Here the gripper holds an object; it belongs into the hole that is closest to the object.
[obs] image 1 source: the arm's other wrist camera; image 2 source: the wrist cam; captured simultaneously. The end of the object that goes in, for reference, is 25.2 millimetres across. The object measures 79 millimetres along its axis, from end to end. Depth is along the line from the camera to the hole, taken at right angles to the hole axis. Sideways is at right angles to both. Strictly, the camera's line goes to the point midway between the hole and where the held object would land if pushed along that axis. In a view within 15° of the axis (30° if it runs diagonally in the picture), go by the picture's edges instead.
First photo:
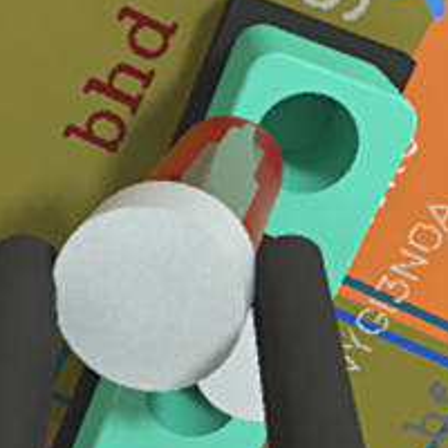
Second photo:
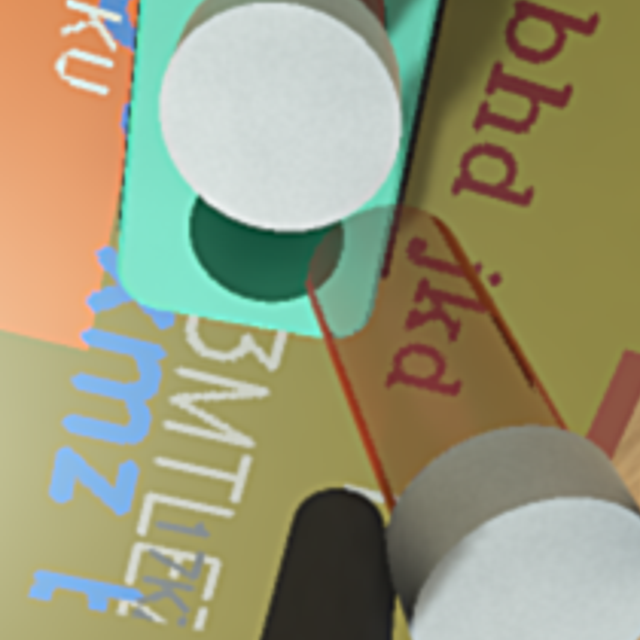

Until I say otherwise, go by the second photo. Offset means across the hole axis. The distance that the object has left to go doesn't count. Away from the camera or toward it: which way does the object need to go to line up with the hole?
away
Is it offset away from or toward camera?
Toward
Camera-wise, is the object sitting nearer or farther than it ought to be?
nearer
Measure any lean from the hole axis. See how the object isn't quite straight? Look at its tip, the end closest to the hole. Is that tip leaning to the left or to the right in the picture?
Left
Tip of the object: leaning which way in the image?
Left
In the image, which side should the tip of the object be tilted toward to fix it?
Right
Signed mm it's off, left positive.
-19.5 mm
